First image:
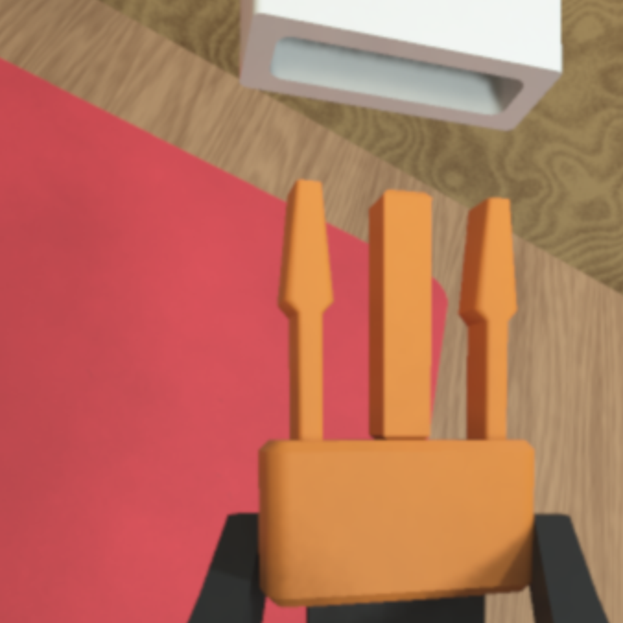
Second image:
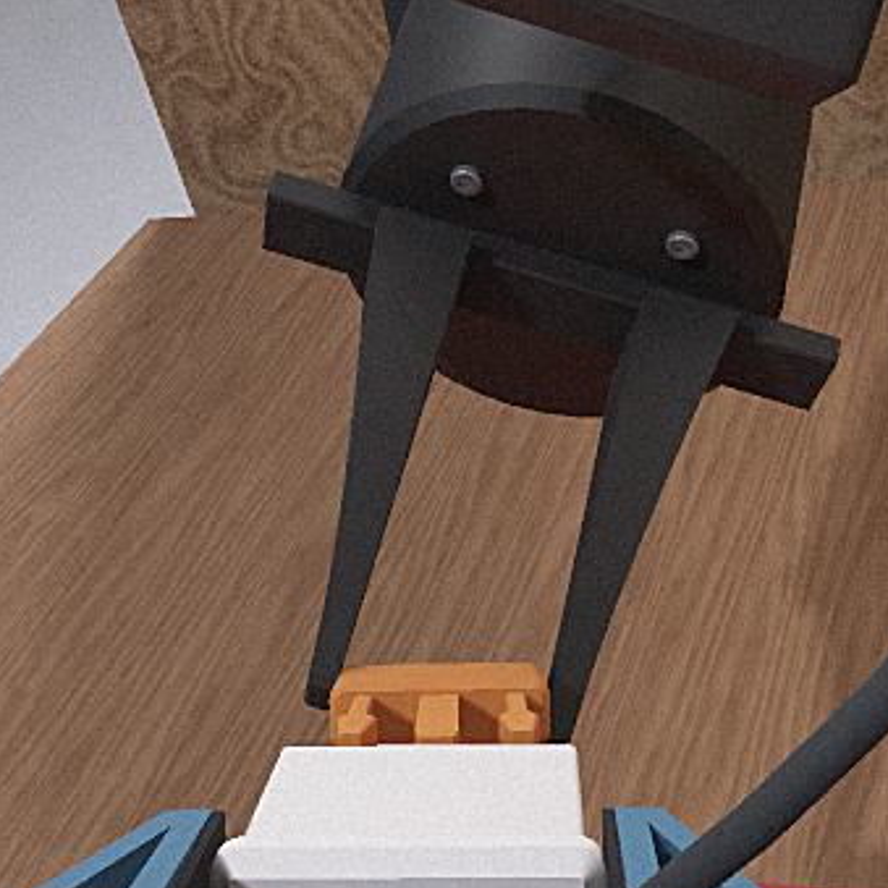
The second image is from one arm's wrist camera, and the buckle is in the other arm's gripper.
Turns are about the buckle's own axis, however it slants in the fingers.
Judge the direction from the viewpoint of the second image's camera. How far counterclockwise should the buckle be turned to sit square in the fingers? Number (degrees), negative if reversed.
-17
